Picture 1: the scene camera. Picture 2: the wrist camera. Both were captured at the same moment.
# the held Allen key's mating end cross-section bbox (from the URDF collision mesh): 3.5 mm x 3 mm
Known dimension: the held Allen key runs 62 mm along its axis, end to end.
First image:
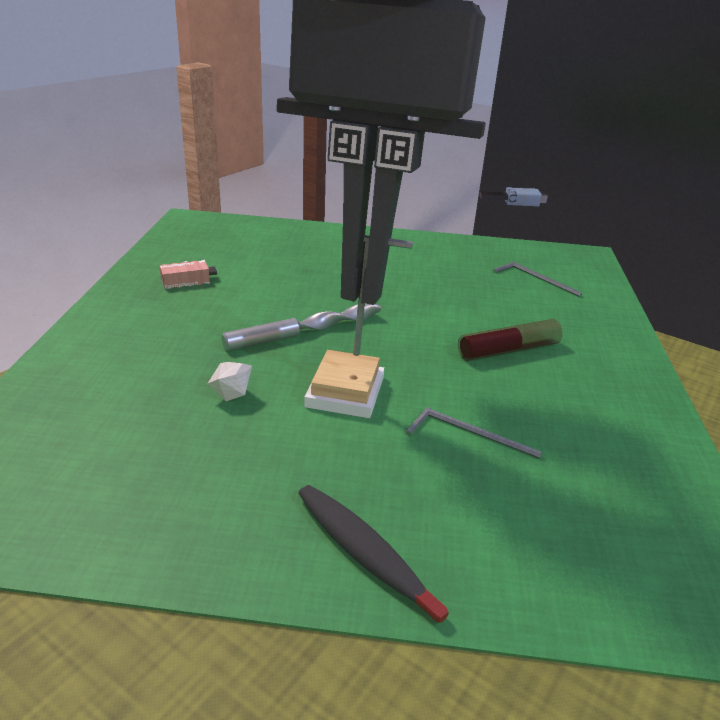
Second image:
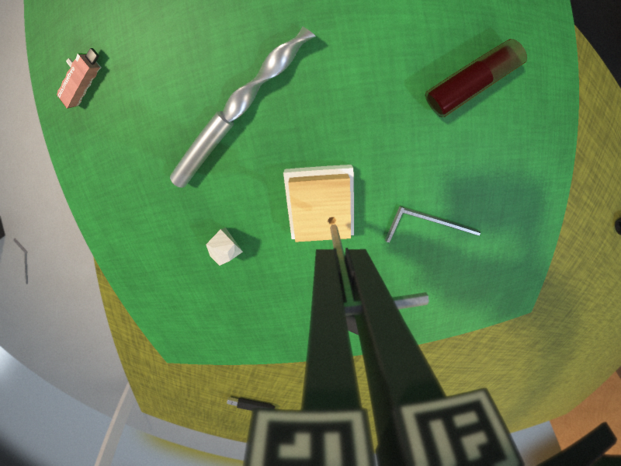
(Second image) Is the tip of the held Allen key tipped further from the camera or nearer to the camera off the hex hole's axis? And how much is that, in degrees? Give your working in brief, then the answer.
If it were straight, the held Allen key would be seen about 29° from end-on
It's seen about 21° from end-on
Its tail end leans 29 - 21 = 8° nearer to the camera, so its tip points further from the camera
Answer: Further, 8°
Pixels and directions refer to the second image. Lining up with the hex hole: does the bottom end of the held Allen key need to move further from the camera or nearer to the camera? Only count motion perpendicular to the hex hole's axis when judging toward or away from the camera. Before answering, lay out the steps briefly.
The second image: tip at [333, 227], hex hole at [331, 220]
The first image: tip at [356, 354], hex hole at [353, 376]
Let g be the gap along the axis, d the offset away from the second image's camera, and s the offset to the right in the second image
s ≈ 0.4 mm
In the second image it looks 3.0 mm out along the axis: 0.46 g + 0.89 d = 3.0
In the first image it looks 11.3 mm out along the axis: 0.83 g - 0.56 d - 0.06 s = 11.3
Solving: g = 11.8 mm, d = -2.7 mm
Answer: Further
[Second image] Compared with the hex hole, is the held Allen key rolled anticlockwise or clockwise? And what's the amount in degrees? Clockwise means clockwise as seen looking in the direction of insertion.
Hard to tell from this view: somewhere between 15° clockwise and 23° anticlockwise. I'd look again from closer, or from another side.
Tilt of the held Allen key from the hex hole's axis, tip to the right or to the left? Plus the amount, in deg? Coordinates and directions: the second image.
Left, 2°
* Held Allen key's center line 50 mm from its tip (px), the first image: [365, 260]
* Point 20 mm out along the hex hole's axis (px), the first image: [355, 343]
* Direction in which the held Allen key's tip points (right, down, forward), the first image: [-0.09, 0.90, 0.43]
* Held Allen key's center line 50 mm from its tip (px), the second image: [346, 287]
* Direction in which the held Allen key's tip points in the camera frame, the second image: [0.00, -0.37, 0.93]
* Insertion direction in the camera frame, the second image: [0.01, -0.49, 0.87]
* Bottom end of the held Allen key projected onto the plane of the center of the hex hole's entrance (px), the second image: [332, 215]
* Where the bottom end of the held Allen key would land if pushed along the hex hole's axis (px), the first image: [355, 374]
